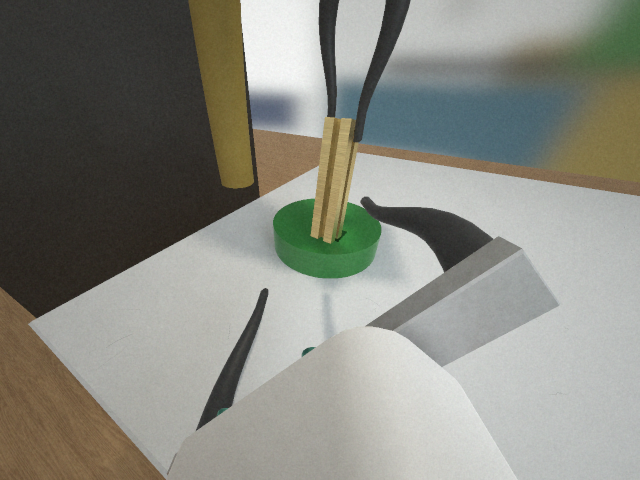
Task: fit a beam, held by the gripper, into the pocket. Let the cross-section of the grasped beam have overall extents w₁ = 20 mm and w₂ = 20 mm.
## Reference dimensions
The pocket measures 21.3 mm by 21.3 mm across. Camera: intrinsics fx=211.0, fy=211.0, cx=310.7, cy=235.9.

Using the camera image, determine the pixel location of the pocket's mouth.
(332, 231)
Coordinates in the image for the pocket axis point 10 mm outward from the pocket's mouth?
(333, 223)
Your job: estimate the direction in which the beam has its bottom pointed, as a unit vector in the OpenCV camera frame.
[-0.11, 0.90, 0.42]
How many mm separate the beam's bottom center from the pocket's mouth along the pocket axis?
6.2 mm
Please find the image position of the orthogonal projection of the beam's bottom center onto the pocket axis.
(333, 226)
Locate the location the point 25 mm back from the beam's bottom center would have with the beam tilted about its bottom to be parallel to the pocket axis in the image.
(328, 211)
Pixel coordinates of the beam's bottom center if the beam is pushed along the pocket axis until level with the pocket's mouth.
(325, 241)
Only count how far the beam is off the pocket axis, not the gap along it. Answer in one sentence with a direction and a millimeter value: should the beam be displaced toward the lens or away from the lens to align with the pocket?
It should be displaced 17.9 mm away from the lens.
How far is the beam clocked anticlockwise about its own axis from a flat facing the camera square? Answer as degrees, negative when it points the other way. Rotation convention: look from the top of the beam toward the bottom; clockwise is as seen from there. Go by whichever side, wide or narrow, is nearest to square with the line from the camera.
-26
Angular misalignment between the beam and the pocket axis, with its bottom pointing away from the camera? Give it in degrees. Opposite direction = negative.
-10
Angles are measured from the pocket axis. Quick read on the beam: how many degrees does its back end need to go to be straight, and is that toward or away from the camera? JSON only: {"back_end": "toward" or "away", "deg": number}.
{"back_end": "toward", "deg": 10}
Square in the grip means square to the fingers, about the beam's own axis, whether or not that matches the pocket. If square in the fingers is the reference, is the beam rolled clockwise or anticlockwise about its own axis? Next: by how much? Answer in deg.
19 degrees anticlockwise
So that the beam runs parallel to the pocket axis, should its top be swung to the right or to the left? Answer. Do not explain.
left
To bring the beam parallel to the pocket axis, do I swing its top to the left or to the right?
left
